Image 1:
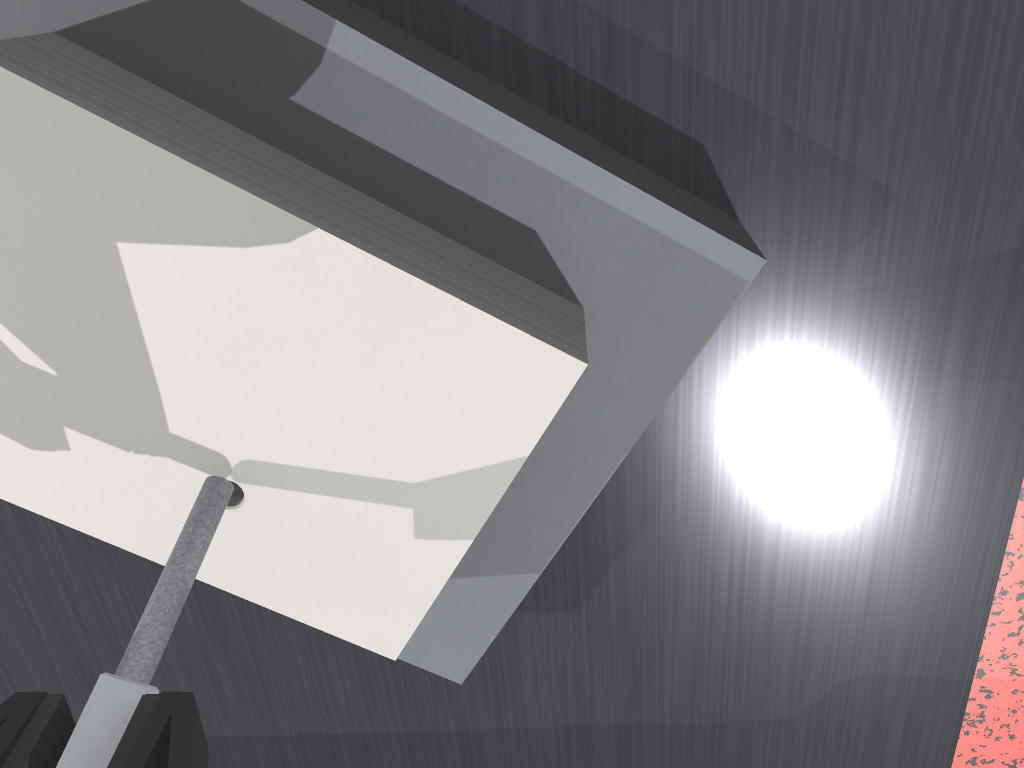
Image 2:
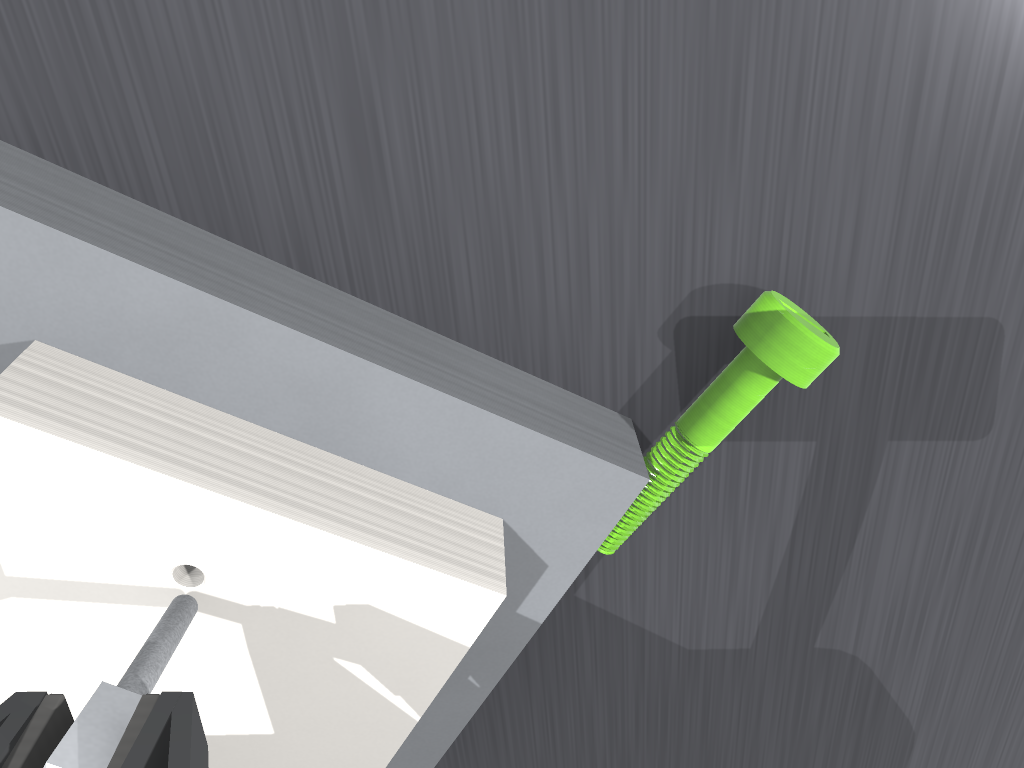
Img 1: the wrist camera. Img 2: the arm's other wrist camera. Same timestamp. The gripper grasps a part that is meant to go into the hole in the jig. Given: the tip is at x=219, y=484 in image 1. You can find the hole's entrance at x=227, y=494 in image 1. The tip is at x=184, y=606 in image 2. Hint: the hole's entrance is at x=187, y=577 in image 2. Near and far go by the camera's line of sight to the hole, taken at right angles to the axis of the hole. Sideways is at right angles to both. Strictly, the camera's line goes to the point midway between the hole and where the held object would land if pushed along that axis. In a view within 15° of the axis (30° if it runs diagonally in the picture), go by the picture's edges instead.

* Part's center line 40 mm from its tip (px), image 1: x=102, y=746
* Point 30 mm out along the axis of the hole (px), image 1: x=144, y=629
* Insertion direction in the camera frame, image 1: [0.05, -0.46, 0.89]
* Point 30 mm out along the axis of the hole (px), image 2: x=124, y=727
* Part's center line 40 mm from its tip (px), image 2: x=99, y=746
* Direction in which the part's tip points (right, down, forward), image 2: [-0.13, -0.16, 0.98]
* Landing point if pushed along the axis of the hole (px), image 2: x=189, y=594
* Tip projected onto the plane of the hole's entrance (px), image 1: x=226, y=474
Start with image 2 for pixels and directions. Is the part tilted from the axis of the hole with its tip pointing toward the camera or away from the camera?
Away
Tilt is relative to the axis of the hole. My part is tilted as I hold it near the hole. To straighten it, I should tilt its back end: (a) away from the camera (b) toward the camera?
a
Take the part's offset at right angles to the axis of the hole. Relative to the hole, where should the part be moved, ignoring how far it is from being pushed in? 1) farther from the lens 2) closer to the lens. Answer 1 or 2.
2
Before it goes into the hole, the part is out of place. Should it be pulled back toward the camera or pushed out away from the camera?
Pulled back
